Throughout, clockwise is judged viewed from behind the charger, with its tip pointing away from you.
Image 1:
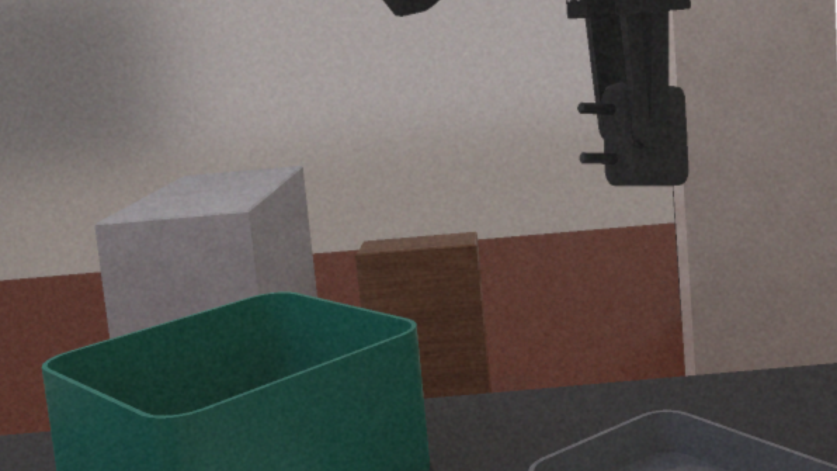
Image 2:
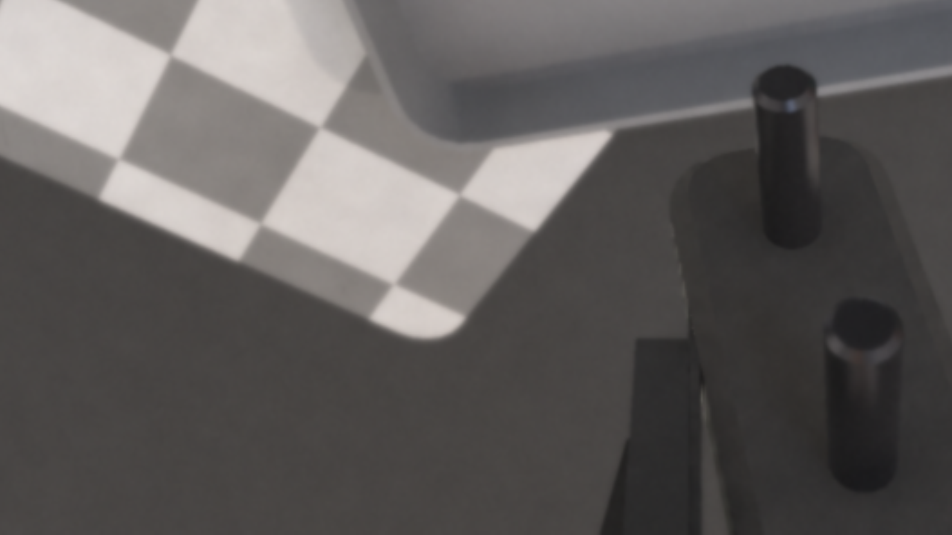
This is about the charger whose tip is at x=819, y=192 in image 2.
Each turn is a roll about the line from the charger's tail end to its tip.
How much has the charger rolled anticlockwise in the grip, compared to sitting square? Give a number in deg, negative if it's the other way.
-10
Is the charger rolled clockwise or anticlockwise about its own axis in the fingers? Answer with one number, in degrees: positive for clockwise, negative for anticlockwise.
10
